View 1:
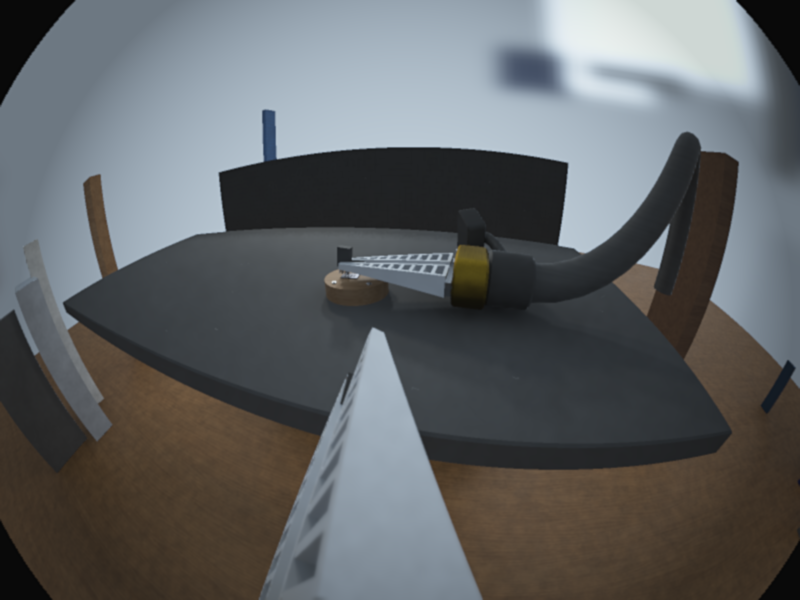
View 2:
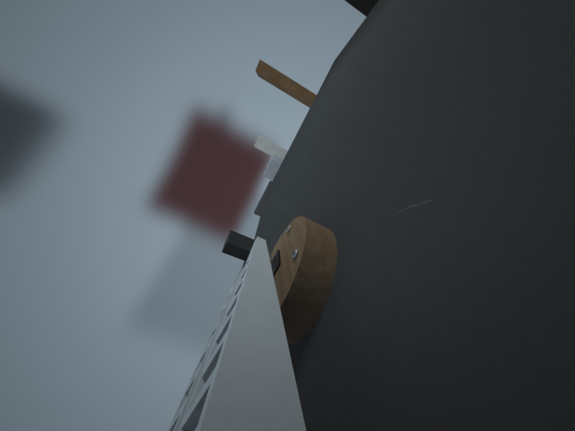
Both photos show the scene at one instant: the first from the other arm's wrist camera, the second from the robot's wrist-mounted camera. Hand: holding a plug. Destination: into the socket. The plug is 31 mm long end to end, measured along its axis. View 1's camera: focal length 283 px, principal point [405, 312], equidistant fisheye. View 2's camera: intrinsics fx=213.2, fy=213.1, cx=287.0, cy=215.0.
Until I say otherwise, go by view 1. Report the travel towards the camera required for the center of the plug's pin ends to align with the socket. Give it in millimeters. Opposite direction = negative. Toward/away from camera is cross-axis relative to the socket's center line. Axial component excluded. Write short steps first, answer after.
View 1: tip at [344, 273], socket at [350, 275]
View 2: tip at [270, 258], socket at [273, 263]
Let g be the gap along the axis, d the offset away from view 1's camera, and s the offset to the right in view 1
s ≈ -6.4 mm
In view 1 it looks 3.1 mm out along the axis: 0.94 g + 0.35 d = 3.1
In view 2 it looks -2.6 mm across the axis (down is positive): -0.99 d + 0.13 s = -2.6
Solving: g = 2.6 mm, d = 1.8 mm
Answer: 1.8
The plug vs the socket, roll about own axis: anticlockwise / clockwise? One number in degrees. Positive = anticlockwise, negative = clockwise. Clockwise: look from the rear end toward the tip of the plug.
-8
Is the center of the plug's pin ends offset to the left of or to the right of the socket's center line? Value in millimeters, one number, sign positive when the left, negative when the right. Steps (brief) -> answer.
Tip at [344, 273], socket at [350, 275]
Gap along the axis ≈ 2.6 mm
Pushed straight in, it lands at [344, 275]
Its miss has a component of 5.6 px to the left
Scale that way ≈ 0.88 px/mm
Offset = 5.6 / 0.88 = 6.4 mm
Answer: 6.4
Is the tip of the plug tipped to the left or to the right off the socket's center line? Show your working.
Tip at [344, 273]
30 mm back along its center line: [344, 248]
If it were straight, that would be at [342, 247]
The difference has a component of 2.6 px to the right
At about 0.91 px/mm, that's 2.6 / 0.91 = 2.9 mm
Its rear end leans asin(2.9 / 30) = 6° that way, so its tip points to the left
Answer: left
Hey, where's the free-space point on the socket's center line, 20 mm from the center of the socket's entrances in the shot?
[348, 258]
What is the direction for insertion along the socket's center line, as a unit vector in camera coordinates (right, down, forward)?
[-0.01, 0.88, 0.48]
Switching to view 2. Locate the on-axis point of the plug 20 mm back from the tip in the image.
[242, 247]
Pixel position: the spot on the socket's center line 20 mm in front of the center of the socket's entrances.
[245, 251]
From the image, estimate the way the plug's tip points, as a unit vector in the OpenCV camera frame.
[0.87, 0.41, 0.28]
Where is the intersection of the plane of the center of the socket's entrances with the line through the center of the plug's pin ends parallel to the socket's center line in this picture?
[273, 259]
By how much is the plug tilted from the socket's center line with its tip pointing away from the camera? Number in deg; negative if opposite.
5
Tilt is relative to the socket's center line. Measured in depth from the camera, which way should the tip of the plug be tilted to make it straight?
Toward the camera
